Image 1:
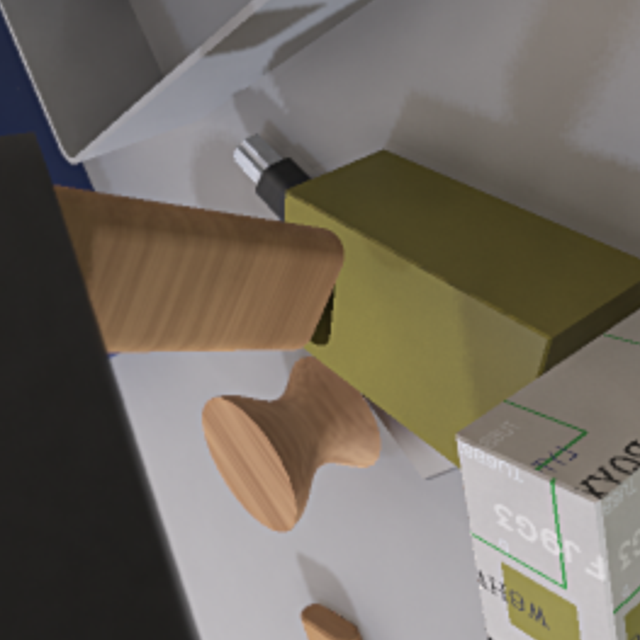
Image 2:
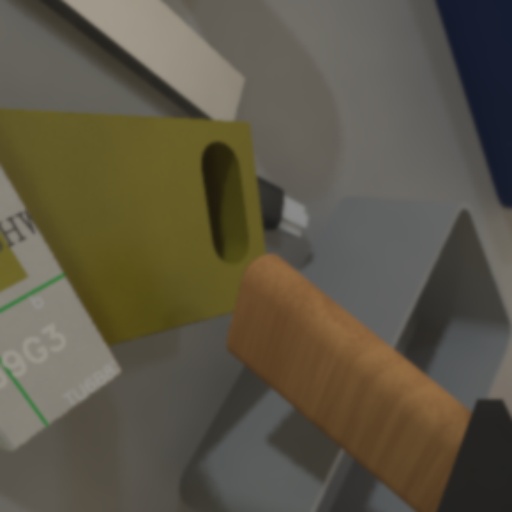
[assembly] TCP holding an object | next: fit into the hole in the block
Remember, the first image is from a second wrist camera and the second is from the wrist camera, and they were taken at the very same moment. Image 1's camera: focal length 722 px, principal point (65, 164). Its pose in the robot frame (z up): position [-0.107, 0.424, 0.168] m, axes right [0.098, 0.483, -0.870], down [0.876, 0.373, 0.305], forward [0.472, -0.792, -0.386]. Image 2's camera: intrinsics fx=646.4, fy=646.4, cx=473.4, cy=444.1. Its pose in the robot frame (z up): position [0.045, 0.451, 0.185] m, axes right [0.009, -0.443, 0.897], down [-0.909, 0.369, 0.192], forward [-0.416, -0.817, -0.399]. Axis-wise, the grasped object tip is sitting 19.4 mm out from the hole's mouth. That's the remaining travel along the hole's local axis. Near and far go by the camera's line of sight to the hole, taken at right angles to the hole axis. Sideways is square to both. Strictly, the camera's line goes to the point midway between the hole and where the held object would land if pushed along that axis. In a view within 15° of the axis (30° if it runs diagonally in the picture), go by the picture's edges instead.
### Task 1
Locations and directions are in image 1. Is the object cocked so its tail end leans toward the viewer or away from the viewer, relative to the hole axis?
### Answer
toward
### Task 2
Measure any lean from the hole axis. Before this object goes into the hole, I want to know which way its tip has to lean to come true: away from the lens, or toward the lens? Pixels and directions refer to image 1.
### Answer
Toward the lens
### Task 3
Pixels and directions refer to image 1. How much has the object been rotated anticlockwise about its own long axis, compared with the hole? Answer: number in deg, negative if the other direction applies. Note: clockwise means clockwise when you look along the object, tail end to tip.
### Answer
2
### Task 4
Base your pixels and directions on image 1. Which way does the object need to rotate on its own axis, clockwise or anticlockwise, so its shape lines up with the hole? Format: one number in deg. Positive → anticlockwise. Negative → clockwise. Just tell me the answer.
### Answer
-2
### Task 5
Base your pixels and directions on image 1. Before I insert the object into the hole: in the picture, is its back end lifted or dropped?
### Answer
Lifted
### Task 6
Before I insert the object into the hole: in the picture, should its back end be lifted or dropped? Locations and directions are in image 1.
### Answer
Dropped
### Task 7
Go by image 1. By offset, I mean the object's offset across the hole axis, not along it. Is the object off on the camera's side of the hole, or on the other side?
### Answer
the camera's side
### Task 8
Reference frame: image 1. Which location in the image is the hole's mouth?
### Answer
(313, 298)
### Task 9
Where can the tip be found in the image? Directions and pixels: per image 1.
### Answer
(308, 289)
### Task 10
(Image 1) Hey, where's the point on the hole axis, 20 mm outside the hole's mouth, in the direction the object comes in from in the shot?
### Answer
(259, 326)
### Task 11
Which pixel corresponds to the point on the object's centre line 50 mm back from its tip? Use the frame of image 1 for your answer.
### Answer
(161, 278)
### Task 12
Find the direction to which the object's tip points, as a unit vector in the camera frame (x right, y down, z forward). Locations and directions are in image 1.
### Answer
[0.79, 0.15, 0.60]
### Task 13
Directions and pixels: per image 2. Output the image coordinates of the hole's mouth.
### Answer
(226, 205)
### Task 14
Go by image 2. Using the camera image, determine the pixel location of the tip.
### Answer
(250, 303)
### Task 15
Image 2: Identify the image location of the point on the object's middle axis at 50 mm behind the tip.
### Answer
(392, 422)
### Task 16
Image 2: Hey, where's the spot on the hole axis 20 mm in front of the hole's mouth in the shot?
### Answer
(282, 208)
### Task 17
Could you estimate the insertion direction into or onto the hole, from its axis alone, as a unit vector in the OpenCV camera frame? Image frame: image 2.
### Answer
[-0.90, -0.19, 0.40]
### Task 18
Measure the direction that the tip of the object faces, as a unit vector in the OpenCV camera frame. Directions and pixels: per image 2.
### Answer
[-0.76, -0.62, 0.18]
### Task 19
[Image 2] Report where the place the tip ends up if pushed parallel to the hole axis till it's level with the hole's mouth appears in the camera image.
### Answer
(196, 296)
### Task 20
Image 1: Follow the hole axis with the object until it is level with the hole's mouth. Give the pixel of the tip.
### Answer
(364, 260)
